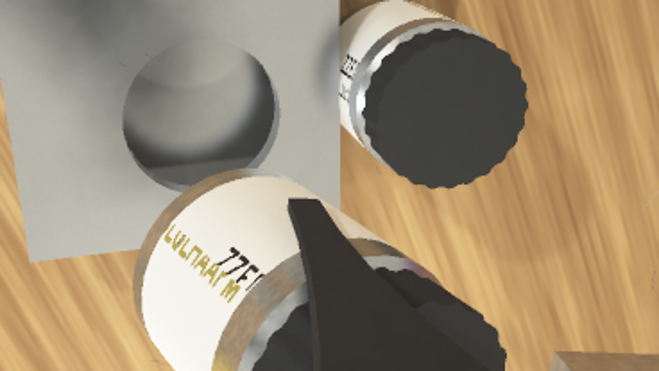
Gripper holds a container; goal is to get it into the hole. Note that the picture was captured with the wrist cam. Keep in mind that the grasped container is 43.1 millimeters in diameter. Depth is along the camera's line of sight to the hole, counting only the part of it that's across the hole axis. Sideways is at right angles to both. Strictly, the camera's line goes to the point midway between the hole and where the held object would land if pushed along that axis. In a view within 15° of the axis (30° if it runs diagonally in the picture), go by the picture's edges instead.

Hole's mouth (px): (201, 119)
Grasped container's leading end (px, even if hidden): (227, 265)
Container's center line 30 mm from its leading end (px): (303, 335)
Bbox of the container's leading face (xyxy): [138, 175, 310, 349]
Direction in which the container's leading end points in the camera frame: [-0.39, -0.39, 0.83]
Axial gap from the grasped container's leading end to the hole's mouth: 86 mm
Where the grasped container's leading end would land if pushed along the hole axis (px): (176, 140)
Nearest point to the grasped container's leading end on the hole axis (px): (263, 237)

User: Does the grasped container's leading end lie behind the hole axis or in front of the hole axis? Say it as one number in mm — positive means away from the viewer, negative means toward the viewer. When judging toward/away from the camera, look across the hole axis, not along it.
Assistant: 2

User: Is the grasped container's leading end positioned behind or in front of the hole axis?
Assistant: Behind

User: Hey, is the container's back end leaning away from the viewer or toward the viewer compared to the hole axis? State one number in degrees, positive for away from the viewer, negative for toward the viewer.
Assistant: 8

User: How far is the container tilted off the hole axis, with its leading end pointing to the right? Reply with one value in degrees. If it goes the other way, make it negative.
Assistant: -15

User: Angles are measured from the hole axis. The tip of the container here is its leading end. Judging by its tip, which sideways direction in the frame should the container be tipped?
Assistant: Right
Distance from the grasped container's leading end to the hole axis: 9 mm
